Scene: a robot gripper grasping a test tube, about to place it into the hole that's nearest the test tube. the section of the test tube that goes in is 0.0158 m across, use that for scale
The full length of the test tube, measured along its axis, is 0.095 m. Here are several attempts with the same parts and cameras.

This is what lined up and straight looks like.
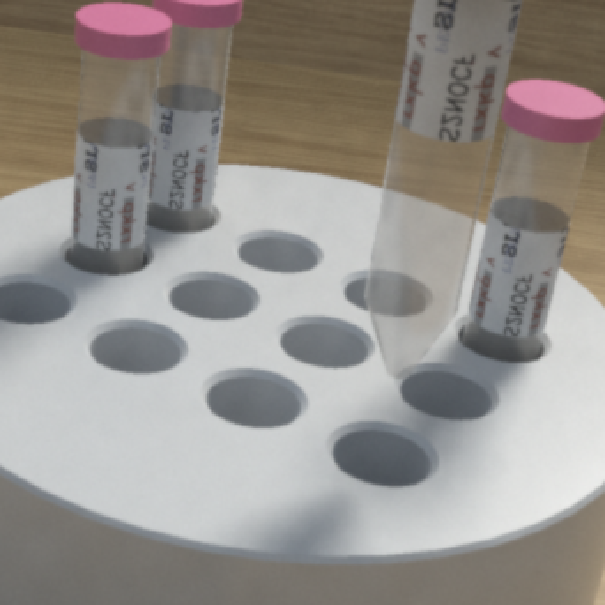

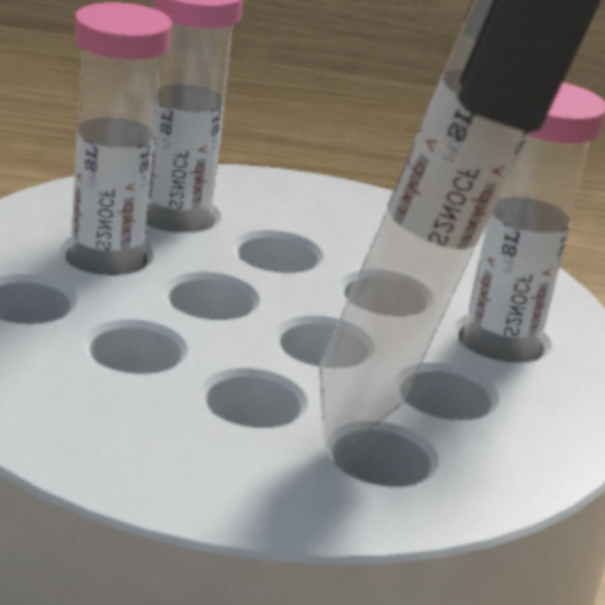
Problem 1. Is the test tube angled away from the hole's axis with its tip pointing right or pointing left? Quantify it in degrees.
12 deg left
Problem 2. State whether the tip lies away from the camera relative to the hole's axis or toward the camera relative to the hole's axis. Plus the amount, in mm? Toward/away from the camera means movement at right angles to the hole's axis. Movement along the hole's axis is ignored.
2.9 mm toward
